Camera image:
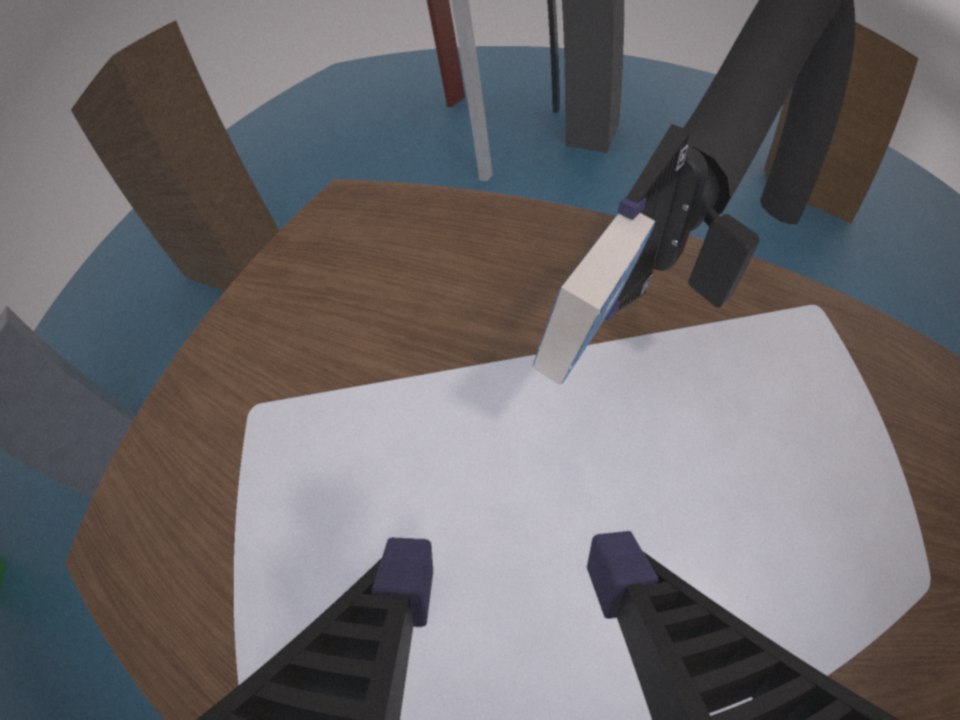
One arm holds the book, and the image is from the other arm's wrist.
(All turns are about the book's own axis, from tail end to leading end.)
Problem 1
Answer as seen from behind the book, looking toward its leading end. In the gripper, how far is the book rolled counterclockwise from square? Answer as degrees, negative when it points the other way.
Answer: 9

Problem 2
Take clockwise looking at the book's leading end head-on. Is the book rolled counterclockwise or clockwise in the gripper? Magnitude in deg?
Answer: clockwise, 9°
